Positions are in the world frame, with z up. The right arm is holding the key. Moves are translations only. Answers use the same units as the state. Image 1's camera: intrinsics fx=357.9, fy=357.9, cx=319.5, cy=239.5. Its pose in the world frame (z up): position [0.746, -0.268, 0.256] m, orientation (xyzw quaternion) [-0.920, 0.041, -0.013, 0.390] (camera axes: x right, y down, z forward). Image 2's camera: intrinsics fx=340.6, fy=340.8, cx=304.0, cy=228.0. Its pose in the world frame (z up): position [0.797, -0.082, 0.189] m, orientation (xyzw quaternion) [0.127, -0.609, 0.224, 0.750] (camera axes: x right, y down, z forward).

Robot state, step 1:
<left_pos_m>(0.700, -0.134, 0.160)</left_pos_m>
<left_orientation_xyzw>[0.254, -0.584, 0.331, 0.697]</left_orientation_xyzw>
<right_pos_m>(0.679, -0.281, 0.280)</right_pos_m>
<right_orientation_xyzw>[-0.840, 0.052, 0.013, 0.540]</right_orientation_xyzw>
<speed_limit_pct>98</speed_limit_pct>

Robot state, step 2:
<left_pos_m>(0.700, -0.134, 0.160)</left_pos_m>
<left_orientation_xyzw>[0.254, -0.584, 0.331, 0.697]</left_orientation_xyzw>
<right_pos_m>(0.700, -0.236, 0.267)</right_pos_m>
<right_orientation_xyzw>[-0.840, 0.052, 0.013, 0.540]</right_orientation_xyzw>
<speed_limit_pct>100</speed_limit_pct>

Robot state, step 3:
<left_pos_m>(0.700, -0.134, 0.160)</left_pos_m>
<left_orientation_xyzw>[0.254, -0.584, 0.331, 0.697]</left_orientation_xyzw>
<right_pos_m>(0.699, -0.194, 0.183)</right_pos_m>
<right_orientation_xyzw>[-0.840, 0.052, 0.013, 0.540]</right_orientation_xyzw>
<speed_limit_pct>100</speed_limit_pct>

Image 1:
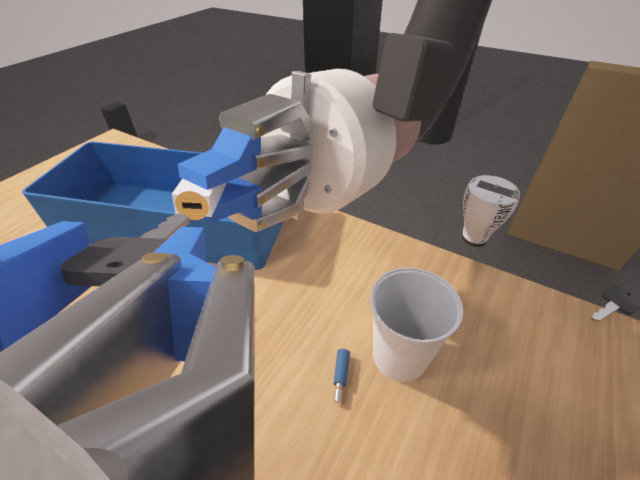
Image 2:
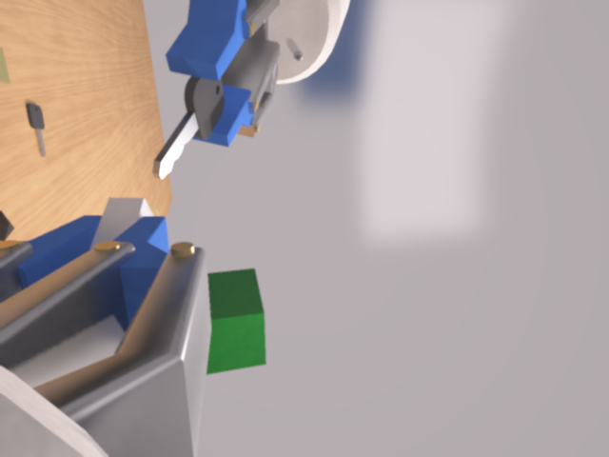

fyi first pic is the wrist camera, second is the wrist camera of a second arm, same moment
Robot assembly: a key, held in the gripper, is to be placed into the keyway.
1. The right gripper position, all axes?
(0.699, -0.194, 0.183)
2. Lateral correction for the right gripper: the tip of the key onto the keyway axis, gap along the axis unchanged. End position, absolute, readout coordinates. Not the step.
(0.698, -0.195, 0.180)
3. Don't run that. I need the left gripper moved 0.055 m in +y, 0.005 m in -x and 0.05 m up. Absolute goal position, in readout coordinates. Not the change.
(0.695, -0.079, 0.210)
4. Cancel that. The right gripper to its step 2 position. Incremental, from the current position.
(0.001, -0.042, 0.084)
